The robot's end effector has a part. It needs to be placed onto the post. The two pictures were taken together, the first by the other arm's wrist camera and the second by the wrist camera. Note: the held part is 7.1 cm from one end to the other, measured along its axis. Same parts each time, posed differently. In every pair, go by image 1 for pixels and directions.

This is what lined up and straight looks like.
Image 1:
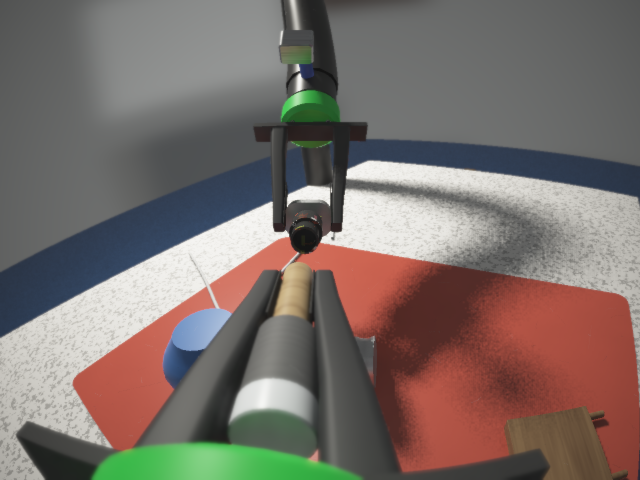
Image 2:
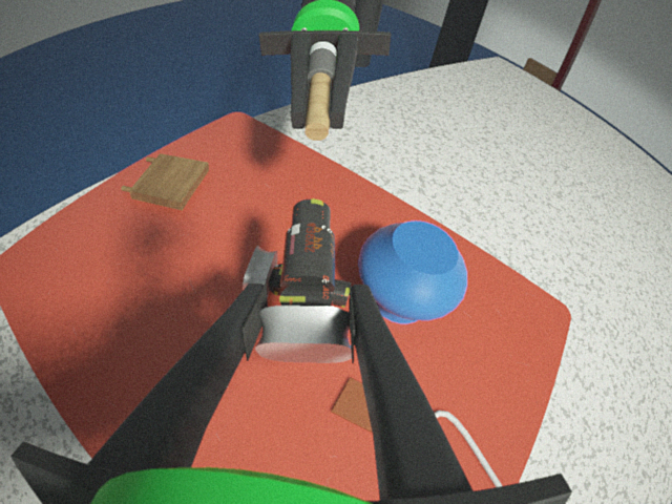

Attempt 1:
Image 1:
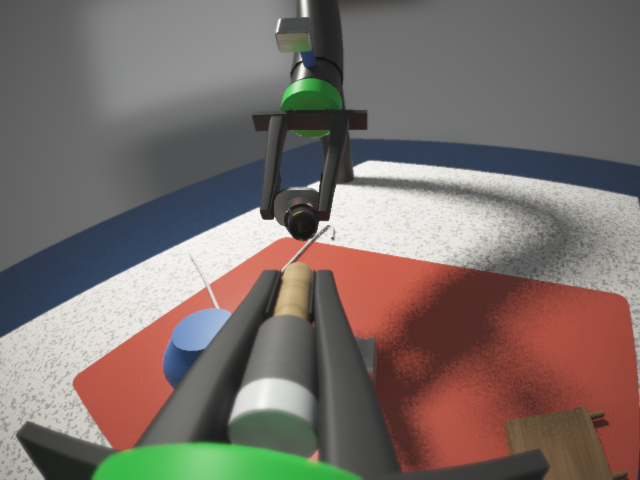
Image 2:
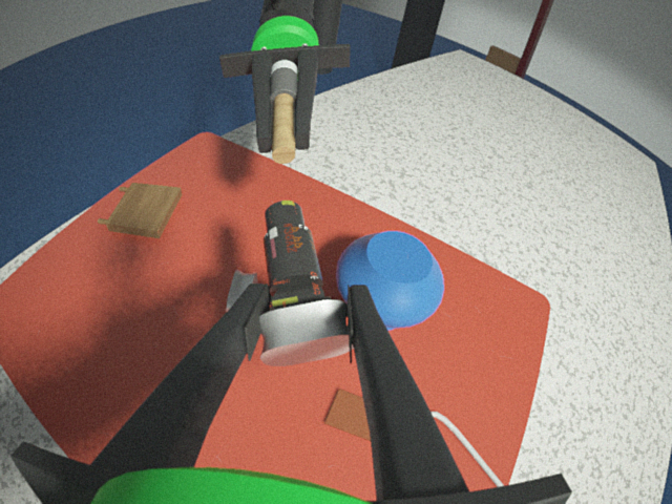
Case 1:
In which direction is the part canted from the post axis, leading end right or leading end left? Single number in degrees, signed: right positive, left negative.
6

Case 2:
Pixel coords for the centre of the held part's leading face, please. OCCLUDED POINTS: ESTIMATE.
(303, 226)

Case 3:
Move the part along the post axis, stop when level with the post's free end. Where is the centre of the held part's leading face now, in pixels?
(297, 254)

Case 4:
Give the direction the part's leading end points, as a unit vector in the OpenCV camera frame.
[0.12, 0.28, -0.95]

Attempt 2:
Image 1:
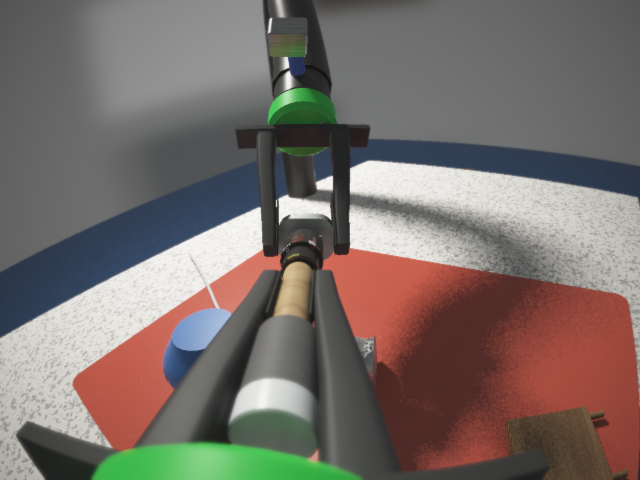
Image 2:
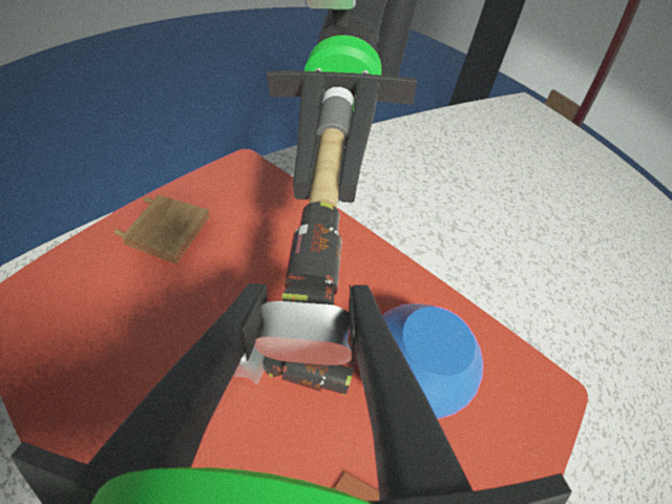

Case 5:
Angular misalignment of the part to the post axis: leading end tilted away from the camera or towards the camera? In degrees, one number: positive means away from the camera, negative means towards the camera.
0

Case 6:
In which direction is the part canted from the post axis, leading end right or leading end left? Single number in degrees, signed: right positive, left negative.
0

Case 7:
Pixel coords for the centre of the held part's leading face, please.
(299, 273)

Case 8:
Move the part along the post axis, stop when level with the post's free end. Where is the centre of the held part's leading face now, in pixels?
(299, 276)

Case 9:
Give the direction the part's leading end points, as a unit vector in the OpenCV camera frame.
[0.01, 0.28, -0.96]

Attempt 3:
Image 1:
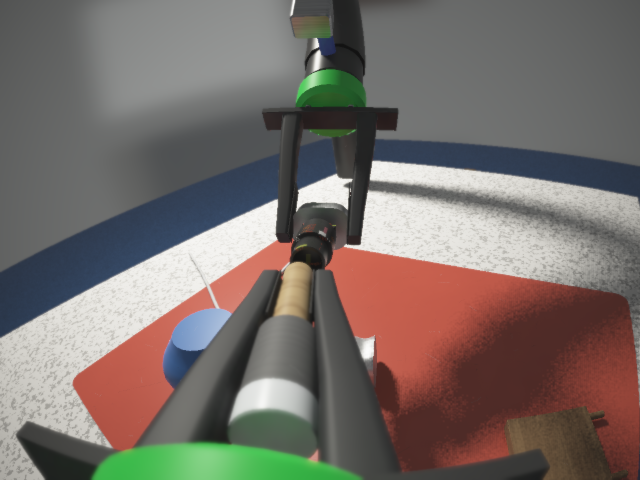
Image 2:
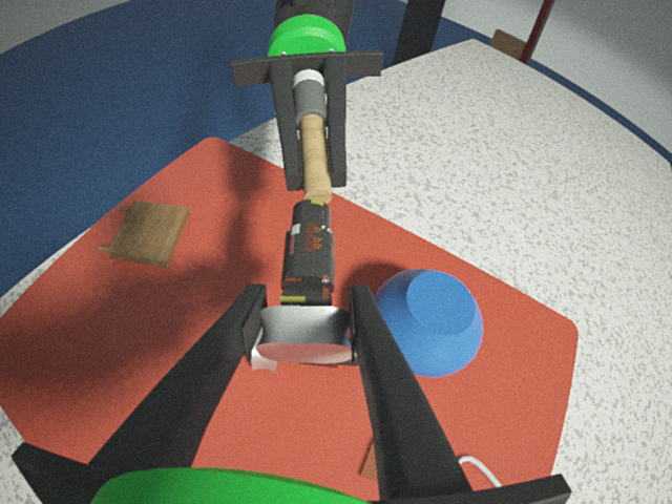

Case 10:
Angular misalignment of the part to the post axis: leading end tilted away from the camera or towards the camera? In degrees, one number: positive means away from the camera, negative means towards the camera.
4

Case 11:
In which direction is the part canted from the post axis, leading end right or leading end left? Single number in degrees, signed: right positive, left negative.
-6

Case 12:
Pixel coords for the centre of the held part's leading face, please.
(307, 263)

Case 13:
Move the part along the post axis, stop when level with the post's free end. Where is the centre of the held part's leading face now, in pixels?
(306, 270)

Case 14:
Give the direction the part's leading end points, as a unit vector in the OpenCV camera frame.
[-0.10, 0.33, -0.94]

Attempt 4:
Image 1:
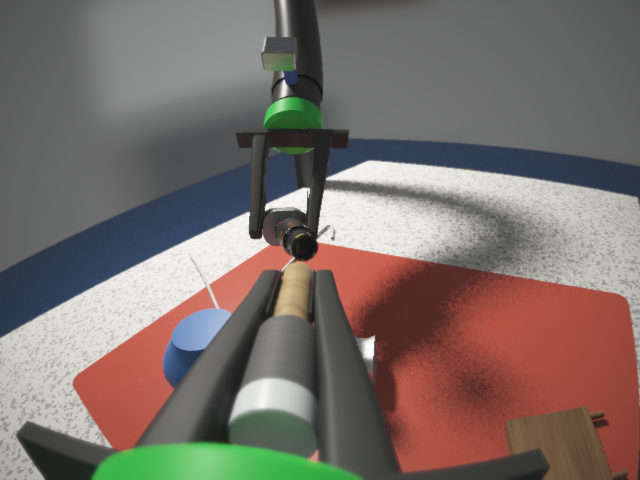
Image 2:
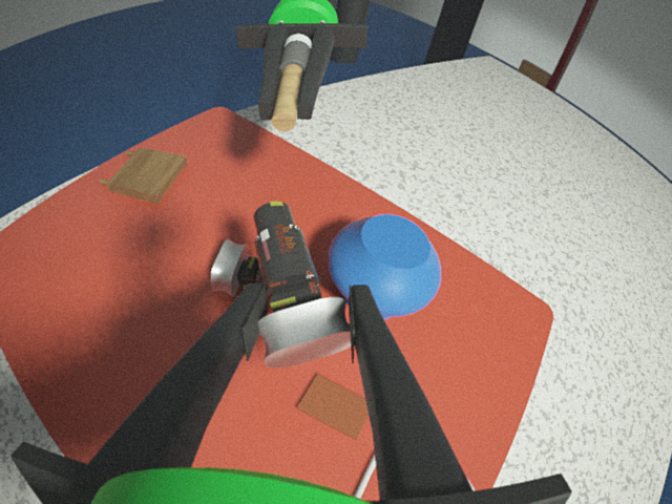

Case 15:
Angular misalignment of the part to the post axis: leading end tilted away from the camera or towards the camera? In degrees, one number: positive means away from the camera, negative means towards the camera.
-4

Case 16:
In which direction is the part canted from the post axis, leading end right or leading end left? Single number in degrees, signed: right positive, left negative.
18

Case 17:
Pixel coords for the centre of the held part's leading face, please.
(305, 248)

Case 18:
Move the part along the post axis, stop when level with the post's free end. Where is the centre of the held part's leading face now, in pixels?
(299, 287)

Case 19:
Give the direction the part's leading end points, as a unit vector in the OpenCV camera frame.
[0.32, 0.26, -0.91]
